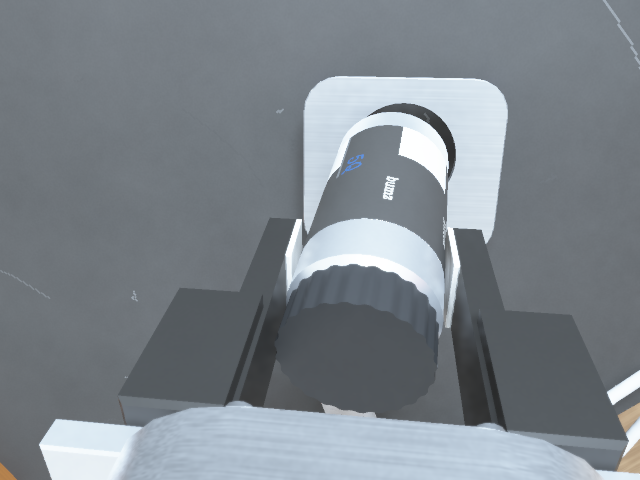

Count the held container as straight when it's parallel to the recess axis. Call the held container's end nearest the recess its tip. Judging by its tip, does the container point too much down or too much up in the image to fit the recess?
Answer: up

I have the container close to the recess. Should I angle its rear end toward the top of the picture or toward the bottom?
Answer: Top

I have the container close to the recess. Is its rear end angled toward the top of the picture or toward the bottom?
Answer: Bottom

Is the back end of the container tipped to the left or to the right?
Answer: left

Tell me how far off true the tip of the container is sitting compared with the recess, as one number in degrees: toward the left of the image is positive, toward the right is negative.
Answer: -6°

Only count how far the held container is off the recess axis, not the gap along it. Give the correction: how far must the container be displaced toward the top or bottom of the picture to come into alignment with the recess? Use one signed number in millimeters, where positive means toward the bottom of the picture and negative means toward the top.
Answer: +1.1 mm

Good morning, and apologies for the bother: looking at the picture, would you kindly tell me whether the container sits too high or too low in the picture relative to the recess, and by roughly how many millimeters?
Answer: Too high, by 1.1 mm

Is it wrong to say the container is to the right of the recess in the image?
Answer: Yes

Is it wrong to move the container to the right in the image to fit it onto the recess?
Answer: No
